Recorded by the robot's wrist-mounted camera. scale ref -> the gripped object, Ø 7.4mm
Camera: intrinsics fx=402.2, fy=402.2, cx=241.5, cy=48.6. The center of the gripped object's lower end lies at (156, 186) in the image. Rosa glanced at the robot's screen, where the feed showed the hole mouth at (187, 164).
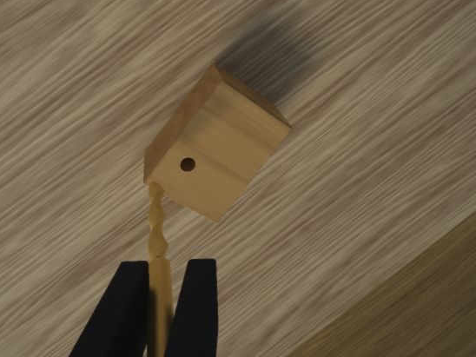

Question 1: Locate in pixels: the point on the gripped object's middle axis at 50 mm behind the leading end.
(158, 263)
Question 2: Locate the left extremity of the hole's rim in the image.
(180, 165)
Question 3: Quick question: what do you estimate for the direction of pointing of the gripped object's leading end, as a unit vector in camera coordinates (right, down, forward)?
[-0.22, -0.18, 0.96]
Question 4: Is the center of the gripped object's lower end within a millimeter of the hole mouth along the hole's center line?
no
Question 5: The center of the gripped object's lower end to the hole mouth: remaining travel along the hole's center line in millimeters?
16.9 mm
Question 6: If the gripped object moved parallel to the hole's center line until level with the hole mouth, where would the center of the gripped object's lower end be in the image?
(156, 167)
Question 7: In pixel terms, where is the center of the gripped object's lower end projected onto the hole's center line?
(190, 182)
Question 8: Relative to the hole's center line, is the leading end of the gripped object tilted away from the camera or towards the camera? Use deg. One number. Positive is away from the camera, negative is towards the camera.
3
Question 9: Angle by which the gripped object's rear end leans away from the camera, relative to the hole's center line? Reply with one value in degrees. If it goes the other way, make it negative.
-3
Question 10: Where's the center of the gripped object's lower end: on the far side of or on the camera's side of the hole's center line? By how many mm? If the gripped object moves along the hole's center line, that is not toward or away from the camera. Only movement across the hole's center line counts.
camera's side, 0.8 mm
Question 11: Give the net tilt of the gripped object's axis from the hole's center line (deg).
3°
